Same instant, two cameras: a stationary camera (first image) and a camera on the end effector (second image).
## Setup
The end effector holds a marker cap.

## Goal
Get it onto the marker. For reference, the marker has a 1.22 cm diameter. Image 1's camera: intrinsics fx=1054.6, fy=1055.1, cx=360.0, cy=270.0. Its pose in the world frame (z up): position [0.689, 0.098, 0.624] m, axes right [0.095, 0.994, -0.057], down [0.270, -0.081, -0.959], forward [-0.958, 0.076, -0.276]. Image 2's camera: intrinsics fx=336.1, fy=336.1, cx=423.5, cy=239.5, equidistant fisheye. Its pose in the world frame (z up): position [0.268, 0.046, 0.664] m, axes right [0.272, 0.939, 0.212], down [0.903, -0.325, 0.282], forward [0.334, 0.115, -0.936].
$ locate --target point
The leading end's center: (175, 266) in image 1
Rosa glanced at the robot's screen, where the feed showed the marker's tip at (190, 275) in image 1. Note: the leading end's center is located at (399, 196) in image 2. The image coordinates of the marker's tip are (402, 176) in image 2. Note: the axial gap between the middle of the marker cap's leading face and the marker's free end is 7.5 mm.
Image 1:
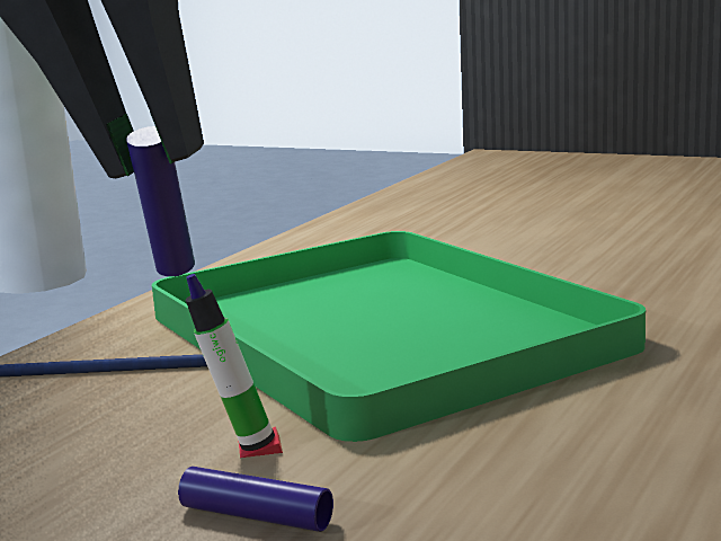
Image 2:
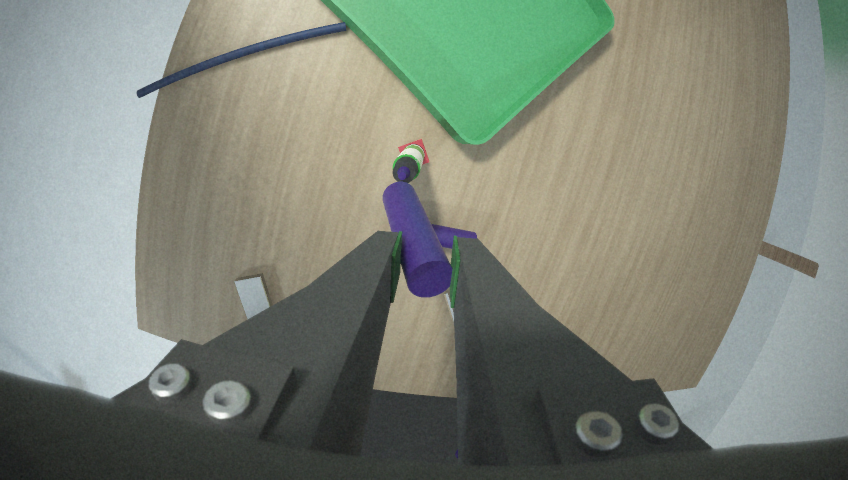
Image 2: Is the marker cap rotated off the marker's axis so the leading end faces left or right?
Left
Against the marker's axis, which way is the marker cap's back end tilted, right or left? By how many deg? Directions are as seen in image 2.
16° right
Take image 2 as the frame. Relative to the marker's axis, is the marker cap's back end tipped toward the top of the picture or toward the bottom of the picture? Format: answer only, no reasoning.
Down
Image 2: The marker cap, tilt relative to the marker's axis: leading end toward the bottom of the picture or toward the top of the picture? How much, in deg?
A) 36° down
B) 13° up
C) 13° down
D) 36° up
B
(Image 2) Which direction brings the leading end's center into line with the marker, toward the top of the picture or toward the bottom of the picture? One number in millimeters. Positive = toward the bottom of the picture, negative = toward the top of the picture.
-7.8
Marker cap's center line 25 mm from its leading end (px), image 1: (163, 210)
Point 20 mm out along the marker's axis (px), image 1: (171, 229)
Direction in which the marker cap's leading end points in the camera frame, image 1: [0.08, 0.82, 0.56]
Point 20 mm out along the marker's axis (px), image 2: (396, 185)
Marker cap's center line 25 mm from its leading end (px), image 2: (410, 227)
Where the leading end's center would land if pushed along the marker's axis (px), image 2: (400, 192)
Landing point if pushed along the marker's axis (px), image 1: (182, 283)
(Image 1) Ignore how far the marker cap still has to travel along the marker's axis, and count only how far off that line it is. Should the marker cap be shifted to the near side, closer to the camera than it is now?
No
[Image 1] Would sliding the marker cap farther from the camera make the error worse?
No
